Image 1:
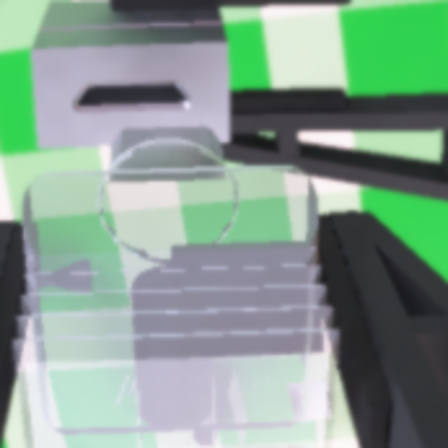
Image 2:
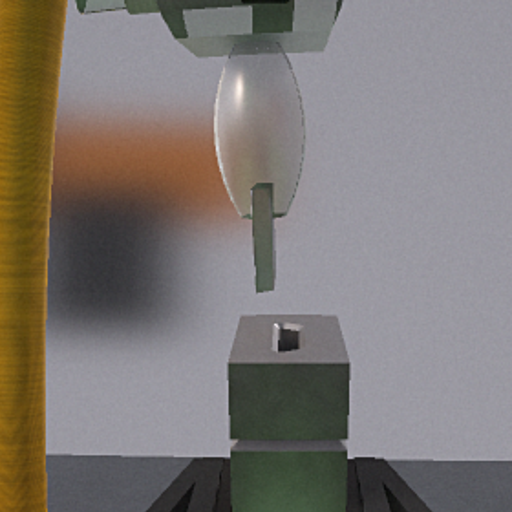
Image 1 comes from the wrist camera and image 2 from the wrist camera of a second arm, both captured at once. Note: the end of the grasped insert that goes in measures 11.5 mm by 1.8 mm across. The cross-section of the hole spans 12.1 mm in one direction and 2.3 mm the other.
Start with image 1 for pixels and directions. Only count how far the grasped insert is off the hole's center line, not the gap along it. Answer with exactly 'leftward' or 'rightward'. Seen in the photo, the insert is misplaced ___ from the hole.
rightward
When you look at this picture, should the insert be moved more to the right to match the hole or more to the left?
left
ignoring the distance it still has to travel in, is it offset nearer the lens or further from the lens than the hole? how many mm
further from the lens, 2.0 mm
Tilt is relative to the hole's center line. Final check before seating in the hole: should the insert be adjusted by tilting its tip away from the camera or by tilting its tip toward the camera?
It should be adjusted by tilting its tip 2° away from the camera.
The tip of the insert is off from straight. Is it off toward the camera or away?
toward
